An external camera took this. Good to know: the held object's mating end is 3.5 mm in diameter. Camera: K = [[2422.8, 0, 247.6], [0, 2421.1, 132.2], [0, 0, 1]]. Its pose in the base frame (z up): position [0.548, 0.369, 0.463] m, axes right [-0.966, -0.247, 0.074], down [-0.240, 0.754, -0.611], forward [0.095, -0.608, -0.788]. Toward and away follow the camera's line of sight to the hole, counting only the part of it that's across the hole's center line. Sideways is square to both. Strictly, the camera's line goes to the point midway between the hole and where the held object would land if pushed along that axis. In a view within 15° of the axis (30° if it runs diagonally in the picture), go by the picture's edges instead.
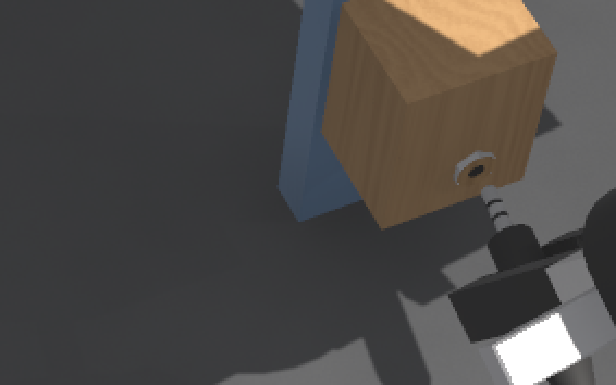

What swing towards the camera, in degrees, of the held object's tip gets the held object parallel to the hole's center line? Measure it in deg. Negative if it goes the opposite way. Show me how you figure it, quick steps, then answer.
If it were straight, the held object would be seen about 62° from end-on
It's seen about 58° from end-on
Its tail end leans 62 - 58 = 4° towards the camera, so its tip points away from the camera
Answer: +4
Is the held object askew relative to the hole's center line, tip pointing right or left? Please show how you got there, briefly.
Tip at (487, 188)
50 mm back along its center line: (572, 378)
If it were straight, that would be at (606, 370)
The difference has a component of 32.7 px left
At about 4.91 px/mm, that's 32.7 / 4.91 = 6.7 mm
Its tail end leans asin(6.7 / 50) = 8° that way, so its tip points right
Answer: right
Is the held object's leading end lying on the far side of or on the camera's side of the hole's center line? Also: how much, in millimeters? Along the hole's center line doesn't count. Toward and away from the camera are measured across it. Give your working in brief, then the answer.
Tip at (487, 188), hole at (476, 171)
Gap along the axis ≈ 6.2 mm
Pushed straight in, it lands at (473, 167)
Its miss has a component of 5.1 px towards the camera
Scale that way ≈ 2.18 px/mm
Offset = 5.1 / 2.18 = 2.3 mm
Answer: camera's side, 2.3 mm
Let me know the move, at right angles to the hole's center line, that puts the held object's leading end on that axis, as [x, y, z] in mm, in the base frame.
[-0.8, -0.7, -2.1]
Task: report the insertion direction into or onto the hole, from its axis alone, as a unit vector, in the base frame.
[0.65, -0.76, 0.00]
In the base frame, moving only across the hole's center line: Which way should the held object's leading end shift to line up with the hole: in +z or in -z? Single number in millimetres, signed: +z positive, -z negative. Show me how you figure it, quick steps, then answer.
Move right ≈ 0.0 mm, along [-0.68, -0.58, 0.45]
Move away from the camera ≈ 2.4 mm, along [-0.34, -0.29, -0.89]
z: 0.0 × 0.45 + 2.4 × -0.89 = -2.1 mm
Answer: -2.1
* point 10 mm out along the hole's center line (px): (498, 205)
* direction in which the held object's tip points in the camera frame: [-0.29, -0.76, 0.59]
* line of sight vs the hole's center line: 62 deg
